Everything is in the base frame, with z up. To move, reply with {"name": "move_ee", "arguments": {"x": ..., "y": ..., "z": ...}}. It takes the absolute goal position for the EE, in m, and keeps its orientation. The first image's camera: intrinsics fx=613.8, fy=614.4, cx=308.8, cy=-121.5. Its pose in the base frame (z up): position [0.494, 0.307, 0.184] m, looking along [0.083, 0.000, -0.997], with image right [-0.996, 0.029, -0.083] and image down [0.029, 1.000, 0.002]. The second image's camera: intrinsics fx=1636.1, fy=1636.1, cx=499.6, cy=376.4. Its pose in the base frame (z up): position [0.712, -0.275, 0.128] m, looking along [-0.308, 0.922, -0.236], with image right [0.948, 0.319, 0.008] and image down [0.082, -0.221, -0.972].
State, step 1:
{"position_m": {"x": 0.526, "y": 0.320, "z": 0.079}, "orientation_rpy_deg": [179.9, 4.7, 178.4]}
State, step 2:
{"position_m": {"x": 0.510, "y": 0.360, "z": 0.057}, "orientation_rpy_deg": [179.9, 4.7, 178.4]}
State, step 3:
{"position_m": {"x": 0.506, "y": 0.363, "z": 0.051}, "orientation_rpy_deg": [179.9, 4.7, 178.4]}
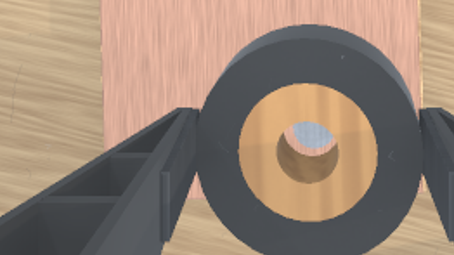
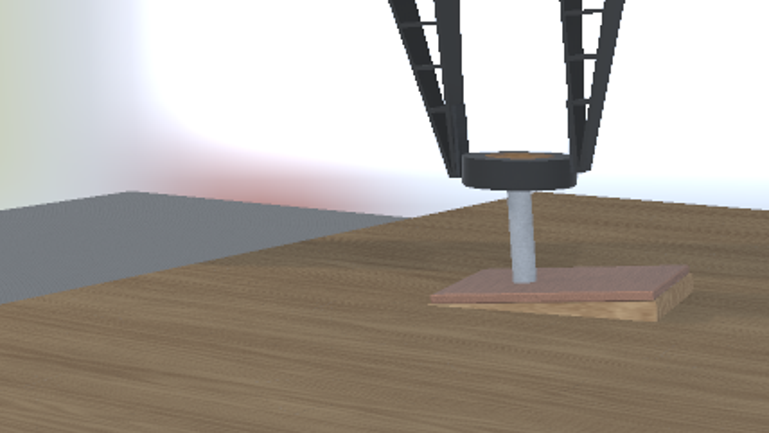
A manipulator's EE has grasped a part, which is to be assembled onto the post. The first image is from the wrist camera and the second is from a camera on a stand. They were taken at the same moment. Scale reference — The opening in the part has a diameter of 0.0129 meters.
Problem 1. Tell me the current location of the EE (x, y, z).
{"x": 0.506, "y": 0.363, "z": 0.051}
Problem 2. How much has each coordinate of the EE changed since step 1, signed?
{"x": -0.020, "y": 0.043, "z": -0.028}
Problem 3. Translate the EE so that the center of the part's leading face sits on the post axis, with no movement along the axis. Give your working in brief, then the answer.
Now at {"x": 0.506, "y": 0.363, "z": 0.051}
Move by {"x": -0.001, "y": 0.001, "z": 0.000}
x: 0.506 - 0.001 = 0.505
y: 0.363 + 0.001 = 0.364
z: 0.051 + 0.000 = 0.051
Answer: {"name": "move_ee", "arguments": {"x": 0.505, "y": 0.364, "z": 0.051}}
